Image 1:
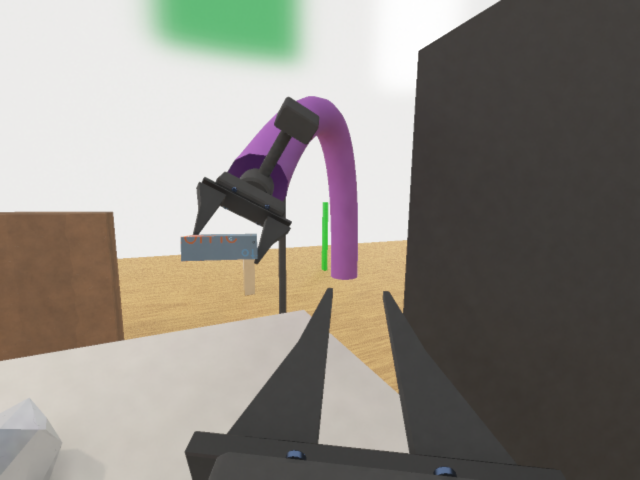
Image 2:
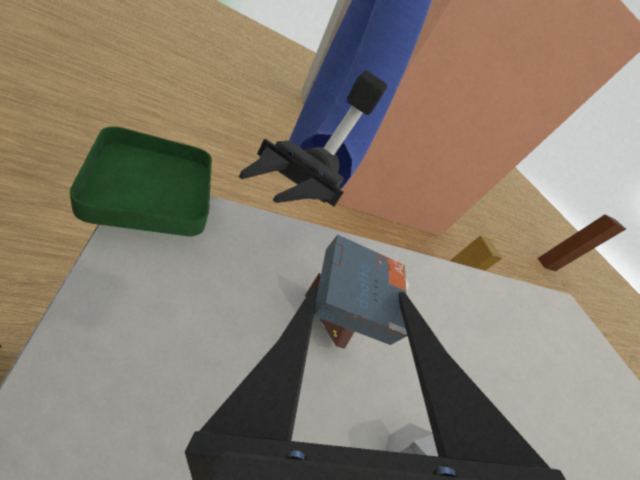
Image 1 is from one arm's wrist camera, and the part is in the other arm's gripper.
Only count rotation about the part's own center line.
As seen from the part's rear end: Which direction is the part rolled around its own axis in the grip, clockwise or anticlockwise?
Clockwise
